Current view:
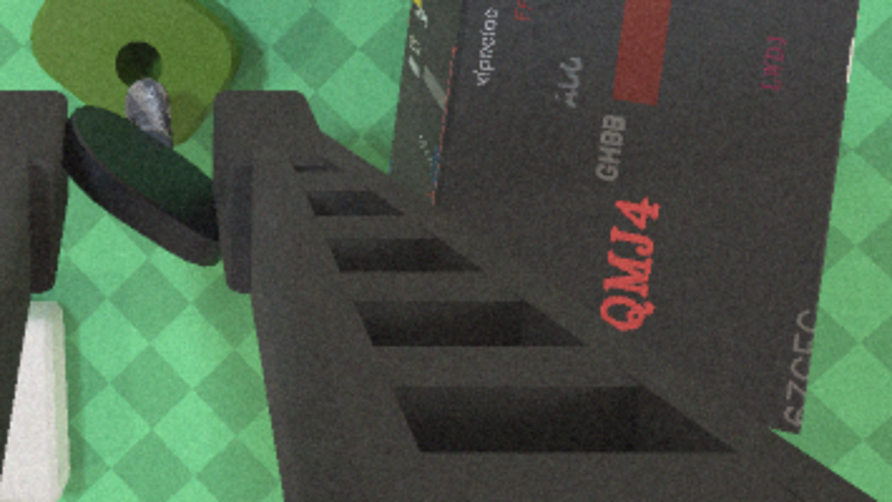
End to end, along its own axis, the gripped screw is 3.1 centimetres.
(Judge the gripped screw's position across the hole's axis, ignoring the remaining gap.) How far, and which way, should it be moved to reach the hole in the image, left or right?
3.0 mm left

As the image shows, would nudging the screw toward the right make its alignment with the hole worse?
Yes

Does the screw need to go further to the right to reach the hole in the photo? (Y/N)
N

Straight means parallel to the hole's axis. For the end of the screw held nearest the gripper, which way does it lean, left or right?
right

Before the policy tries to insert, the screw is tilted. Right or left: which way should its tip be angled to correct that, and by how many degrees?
Right, 10 degrees

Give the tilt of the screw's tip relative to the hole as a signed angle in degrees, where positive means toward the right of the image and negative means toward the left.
-10°

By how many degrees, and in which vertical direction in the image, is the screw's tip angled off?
10° up

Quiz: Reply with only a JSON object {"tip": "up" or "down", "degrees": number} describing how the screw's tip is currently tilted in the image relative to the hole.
{"tip": "up", "degrees": 10}

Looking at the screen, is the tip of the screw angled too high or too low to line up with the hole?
Too high

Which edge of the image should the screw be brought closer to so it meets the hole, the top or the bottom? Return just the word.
top

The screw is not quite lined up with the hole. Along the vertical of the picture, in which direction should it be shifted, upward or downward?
Upward

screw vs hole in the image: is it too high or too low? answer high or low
low
